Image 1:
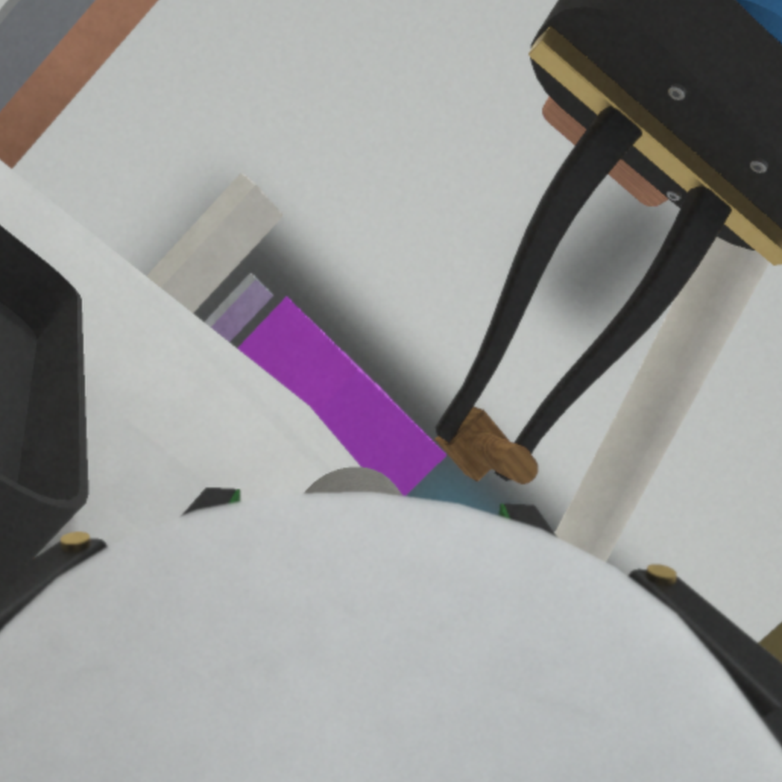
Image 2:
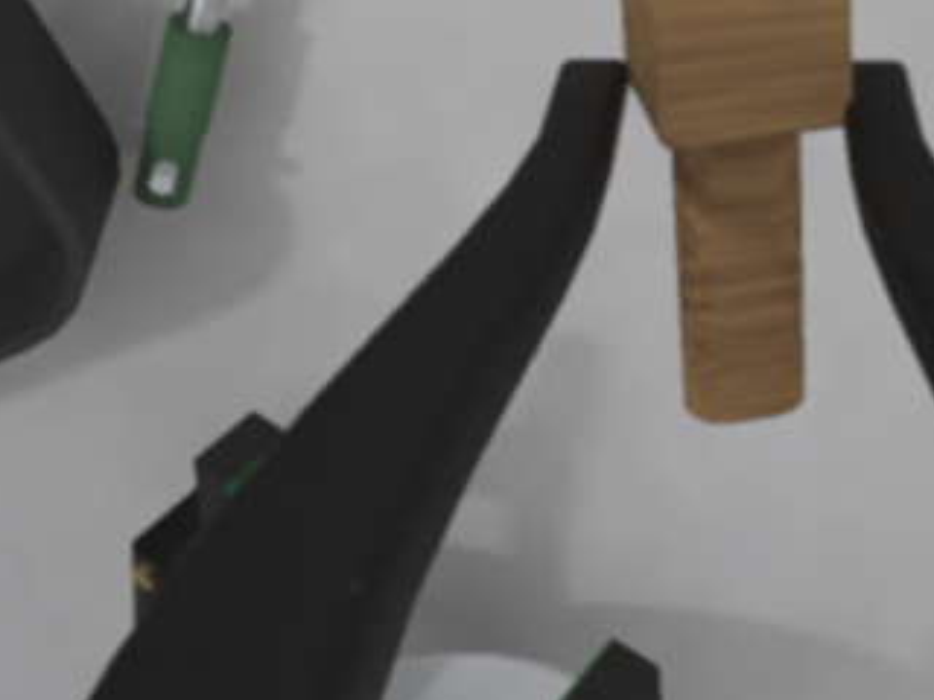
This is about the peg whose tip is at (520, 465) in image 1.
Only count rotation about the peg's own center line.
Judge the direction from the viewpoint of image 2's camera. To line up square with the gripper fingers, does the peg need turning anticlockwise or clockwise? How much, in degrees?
clockwise, 15 degrees
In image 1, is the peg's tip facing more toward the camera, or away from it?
toward
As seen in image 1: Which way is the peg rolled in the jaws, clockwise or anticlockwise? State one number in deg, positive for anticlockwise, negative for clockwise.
-15
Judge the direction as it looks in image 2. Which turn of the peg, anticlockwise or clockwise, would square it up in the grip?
clockwise
